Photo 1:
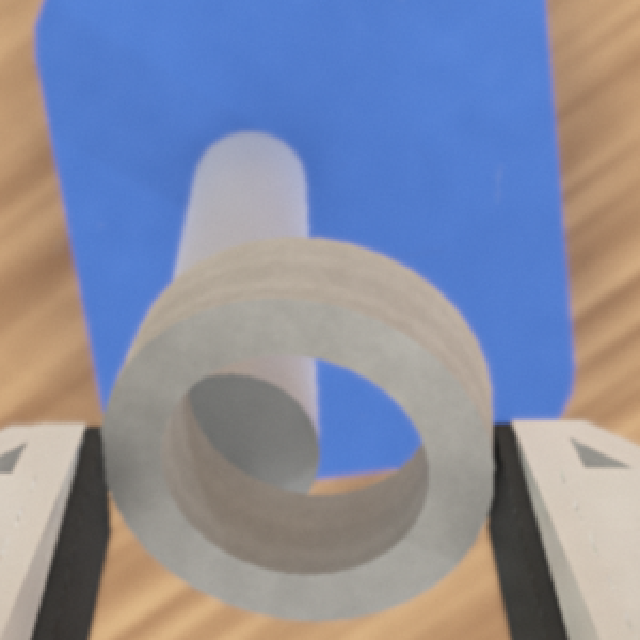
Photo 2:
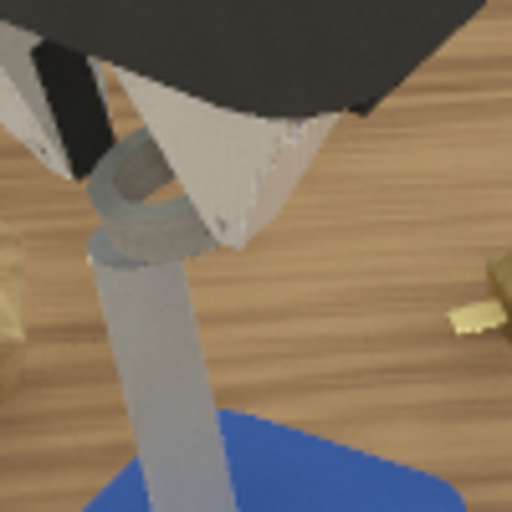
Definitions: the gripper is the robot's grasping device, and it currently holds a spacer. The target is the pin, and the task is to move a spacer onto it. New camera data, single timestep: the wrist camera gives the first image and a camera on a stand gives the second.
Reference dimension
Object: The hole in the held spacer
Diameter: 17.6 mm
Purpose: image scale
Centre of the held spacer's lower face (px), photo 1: [308, 394]
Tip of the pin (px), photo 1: [229, 456]
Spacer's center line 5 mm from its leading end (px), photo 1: [299, 439]
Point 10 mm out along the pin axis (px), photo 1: [222, 537]
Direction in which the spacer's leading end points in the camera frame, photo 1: [0.12, -0.37, 0.92]
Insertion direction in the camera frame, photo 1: [-0.03, -0.25, 0.97]
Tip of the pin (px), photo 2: [132, 241]
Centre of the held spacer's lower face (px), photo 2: [188, 208]
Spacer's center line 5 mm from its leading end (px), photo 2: [176, 182]
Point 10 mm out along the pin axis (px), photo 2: [119, 186]
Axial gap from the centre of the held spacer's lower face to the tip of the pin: 3.9 mm
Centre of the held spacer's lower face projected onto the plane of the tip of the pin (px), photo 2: [193, 229]
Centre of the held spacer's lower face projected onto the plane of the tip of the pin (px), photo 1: [307, 368]

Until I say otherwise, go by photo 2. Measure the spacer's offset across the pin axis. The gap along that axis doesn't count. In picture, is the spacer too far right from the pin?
Yes

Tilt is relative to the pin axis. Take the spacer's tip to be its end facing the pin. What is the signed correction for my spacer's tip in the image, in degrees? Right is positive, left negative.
-11°

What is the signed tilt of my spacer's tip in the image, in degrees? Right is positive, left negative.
11°
